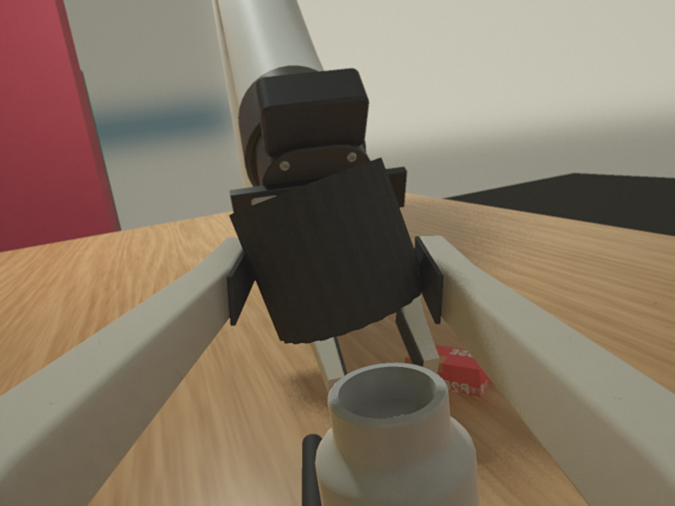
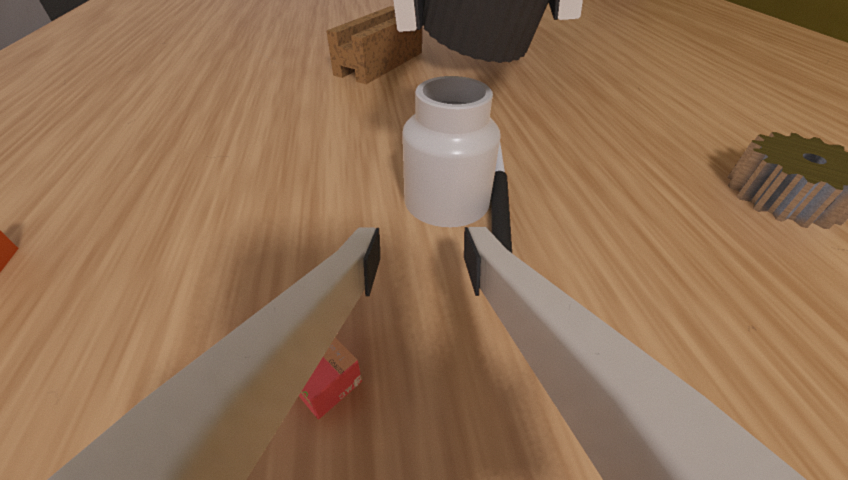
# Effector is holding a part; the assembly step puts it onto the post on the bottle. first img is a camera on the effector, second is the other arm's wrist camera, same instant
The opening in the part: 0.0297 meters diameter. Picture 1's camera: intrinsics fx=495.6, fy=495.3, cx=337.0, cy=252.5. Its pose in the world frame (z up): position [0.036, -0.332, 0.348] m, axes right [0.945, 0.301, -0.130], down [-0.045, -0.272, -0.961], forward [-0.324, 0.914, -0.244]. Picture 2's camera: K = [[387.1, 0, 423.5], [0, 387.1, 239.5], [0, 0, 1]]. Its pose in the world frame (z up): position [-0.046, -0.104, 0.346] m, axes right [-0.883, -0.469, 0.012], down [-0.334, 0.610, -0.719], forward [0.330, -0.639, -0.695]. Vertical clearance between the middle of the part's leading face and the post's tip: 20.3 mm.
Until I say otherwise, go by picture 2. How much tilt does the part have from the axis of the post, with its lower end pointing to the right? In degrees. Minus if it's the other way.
-13

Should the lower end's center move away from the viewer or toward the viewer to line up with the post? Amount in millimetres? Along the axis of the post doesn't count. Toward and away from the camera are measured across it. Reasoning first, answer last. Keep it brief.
Picture 2: lower end at (474, 32), post at (454, 90)
Picture 1: lower end at (351, 308), post at (386, 390)
Let g be the gap along the axis, d the offset away from picture 2's camera, and s the offset to the right in picture 2
s ≈ 5.4 mm
In picture 2 it looks 17.5 mm out along the axis: 0.92 g + 0.39 d - 0.01 s = 17.5
In picture 1 it looks 18.6 mm out along the axis: 0.87 g - 0.5 d - 0.06 s = 18.6
Solving: g = 20.2 mm, d = -2.7 mm
Answer: Away, 2.7 mm

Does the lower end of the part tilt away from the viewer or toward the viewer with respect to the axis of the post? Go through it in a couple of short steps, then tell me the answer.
If it were straight, the part would be seen about 74° from end-on
It's seen about 68° from end-on
Its top leans 74 - 68 = 6° toward the viewer, so its lower end points away from the viewer
Answer: Away
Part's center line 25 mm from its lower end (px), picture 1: (312, 204)
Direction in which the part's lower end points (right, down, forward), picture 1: [0.35, 0.93, 0.13]
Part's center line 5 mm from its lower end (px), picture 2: (480, 15)
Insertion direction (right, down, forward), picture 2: [-0.01, 0.72, 0.69]
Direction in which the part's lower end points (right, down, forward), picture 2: [-0.22, 0.60, 0.77]
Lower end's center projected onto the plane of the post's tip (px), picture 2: (468, 94)
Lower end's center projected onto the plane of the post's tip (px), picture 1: (362, 387)

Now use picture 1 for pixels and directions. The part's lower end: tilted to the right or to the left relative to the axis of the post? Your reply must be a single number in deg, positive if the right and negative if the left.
+13

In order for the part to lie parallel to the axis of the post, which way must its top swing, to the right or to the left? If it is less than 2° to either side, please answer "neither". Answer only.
Right
